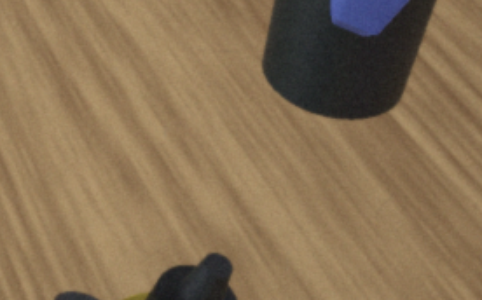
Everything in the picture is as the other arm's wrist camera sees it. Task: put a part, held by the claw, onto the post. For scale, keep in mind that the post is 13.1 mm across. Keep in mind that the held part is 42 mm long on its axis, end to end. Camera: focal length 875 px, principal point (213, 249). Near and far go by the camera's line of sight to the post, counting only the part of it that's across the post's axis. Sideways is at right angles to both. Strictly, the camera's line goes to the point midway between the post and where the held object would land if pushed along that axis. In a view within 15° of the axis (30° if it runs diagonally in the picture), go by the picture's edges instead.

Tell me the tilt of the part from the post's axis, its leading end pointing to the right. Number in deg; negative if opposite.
+13

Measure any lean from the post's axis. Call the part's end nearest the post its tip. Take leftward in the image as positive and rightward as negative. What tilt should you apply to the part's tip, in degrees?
13°

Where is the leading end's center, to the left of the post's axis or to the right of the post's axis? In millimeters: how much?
0 mm

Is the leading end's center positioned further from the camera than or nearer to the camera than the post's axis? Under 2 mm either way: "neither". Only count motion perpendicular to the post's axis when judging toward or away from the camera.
Further

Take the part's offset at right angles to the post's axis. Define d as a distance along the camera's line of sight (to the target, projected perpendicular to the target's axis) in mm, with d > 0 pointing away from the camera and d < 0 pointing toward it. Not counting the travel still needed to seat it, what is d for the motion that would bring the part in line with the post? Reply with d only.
-10

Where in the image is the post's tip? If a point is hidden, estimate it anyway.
(218, 264)

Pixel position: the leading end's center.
(332, 75)

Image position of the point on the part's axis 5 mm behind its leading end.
(342, 38)

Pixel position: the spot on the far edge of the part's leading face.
(351, 40)

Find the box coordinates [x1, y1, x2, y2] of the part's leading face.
[261, 34, 402, 121]

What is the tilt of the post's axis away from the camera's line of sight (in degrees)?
46

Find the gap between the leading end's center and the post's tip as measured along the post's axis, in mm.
26

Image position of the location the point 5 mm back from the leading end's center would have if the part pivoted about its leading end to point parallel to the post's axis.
(352, 40)

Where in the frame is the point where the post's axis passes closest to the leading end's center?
(307, 115)

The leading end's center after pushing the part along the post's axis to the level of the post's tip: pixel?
(245, 222)
